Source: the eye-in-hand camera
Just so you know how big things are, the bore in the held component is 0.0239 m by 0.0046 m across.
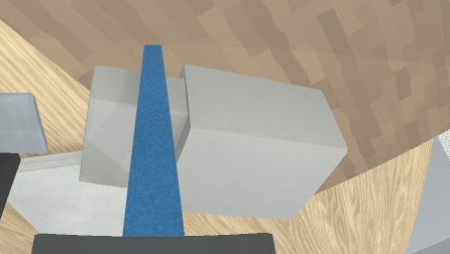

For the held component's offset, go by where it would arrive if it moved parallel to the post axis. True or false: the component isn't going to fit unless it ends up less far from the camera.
False

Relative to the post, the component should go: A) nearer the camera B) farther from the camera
B

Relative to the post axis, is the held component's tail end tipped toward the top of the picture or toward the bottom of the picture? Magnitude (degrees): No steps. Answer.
9 degrees down

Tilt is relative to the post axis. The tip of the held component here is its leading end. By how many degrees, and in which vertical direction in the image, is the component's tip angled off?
9° up

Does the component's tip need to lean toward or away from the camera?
It needs to lean away from the camera.

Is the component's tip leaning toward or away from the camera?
It's leaning toward the camera.

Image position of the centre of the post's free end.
(41, 124)

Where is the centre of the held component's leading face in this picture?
(86, 126)

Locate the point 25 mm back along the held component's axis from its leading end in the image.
(173, 139)

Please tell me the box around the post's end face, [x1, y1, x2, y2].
[32, 95, 48, 151]

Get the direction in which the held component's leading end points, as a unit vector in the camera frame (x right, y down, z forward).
[-0.98, -0.15, -0.13]

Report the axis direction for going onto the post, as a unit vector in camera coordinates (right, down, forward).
[-1.00, 0.00, 0.01]

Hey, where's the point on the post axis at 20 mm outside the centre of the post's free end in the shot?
(108, 125)

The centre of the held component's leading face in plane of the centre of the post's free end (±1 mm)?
no

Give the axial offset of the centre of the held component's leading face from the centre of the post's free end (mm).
13.8

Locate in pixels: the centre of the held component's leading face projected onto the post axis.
(87, 125)

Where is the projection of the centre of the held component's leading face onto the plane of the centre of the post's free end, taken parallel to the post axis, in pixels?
(38, 126)

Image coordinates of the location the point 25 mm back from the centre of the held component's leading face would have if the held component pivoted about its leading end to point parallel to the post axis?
(175, 126)
